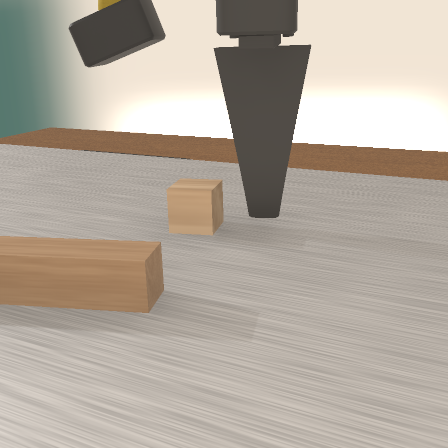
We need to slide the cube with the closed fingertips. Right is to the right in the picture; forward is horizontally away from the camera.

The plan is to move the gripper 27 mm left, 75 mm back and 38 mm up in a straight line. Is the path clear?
Yes.
